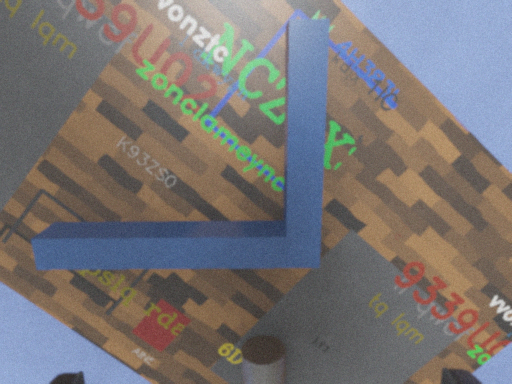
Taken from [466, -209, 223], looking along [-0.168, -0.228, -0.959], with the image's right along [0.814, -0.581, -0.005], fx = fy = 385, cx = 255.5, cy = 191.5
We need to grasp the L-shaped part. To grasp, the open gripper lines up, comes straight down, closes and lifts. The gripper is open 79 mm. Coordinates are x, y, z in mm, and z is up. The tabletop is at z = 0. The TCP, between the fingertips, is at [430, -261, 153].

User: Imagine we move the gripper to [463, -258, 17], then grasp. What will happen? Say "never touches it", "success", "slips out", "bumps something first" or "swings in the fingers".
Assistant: success
